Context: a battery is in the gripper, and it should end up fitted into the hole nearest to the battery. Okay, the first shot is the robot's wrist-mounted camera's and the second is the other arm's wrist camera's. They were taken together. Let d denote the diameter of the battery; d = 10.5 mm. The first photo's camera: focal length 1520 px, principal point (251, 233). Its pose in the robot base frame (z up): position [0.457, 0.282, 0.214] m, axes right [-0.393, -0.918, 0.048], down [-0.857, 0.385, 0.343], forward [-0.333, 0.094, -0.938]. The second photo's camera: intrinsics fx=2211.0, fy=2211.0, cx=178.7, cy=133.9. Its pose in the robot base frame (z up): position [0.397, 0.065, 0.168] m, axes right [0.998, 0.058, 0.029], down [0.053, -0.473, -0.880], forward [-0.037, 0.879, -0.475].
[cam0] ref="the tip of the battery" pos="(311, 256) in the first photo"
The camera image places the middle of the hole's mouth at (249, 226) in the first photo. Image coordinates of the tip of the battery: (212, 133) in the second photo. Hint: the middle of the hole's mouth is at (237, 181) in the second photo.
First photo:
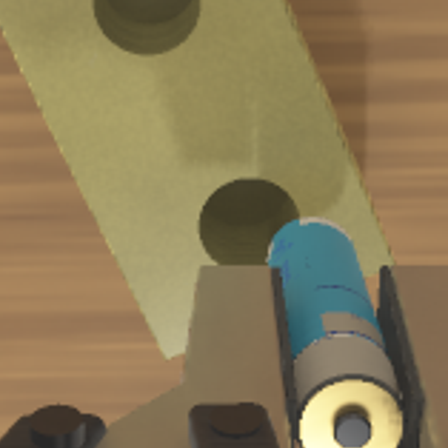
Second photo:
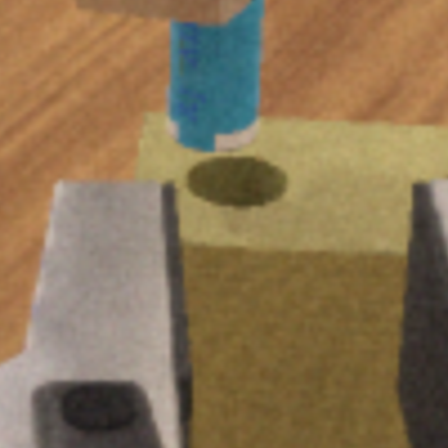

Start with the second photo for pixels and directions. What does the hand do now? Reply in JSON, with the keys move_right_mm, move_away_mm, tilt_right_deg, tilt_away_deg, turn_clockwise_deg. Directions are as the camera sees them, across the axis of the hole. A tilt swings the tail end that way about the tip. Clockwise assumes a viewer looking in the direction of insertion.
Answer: {"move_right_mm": 3.2, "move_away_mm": 6.1, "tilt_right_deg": 0, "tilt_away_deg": 0, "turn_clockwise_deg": 0}
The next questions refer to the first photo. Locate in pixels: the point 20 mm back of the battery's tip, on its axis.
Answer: (326, 323)
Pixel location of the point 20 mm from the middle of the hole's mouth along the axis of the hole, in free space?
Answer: (257, 286)
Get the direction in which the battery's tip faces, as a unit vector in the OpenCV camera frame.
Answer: [-0.05, -0.34, 0.94]
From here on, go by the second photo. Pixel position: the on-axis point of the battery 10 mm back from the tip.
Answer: (215, 57)
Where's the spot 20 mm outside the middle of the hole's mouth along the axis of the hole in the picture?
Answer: (244, 33)
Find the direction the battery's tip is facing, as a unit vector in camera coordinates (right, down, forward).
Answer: [-0.03, 0.88, 0.47]
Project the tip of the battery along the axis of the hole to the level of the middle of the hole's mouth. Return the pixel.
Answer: (209, 204)
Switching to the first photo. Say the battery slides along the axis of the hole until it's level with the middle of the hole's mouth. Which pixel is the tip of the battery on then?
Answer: (304, 229)
